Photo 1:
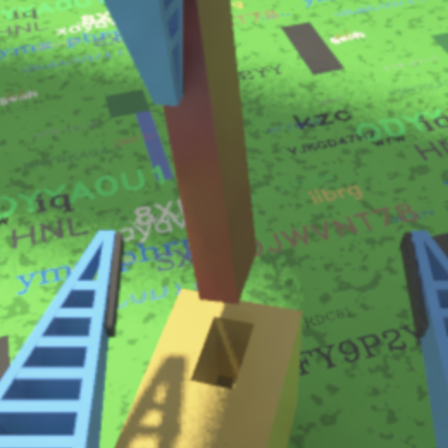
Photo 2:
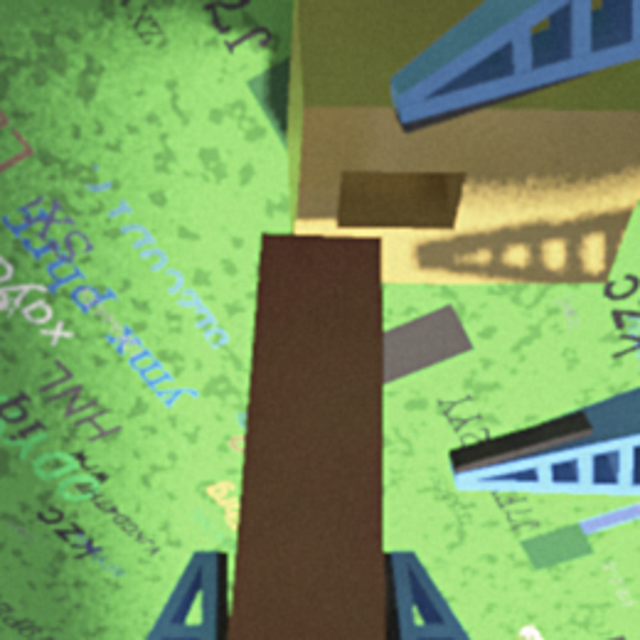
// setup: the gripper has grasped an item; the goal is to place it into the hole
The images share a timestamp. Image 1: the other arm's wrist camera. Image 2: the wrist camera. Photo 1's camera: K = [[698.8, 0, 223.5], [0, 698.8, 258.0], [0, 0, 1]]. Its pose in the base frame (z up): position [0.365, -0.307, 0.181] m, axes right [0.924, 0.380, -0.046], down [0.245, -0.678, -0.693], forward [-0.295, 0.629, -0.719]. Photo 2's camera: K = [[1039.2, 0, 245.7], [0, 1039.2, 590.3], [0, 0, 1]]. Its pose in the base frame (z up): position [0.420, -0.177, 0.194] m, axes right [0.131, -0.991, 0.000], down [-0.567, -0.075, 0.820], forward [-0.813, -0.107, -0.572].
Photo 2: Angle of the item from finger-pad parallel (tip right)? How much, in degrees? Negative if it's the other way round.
4
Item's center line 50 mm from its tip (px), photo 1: [202, 93]

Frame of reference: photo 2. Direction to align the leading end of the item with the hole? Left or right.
Right

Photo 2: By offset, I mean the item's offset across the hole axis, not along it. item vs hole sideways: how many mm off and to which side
13.5 mm, left
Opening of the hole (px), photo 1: [223, 351]
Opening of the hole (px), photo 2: [399, 201]

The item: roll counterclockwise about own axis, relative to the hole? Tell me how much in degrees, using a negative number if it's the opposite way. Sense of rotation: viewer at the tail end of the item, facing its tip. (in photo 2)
1

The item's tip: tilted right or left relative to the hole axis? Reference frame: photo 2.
Right

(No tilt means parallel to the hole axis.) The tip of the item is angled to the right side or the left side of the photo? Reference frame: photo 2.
It is angled to the right side.
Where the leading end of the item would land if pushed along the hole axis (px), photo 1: [231, 308]
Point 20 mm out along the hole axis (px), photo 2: [410, 280]
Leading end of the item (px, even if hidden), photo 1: [229, 277]
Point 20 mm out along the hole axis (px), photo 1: [219, 297]

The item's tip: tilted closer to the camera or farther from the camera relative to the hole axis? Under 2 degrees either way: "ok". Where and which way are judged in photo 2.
Closer

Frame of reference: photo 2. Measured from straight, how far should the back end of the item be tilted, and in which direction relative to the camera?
4°, toward the camera
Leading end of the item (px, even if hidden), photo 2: [320, 254]
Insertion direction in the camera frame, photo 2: [0.00, -0.82, 0.57]
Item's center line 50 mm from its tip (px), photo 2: [310, 513]
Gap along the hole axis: 11.8 mm
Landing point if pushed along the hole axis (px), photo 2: [317, 209]
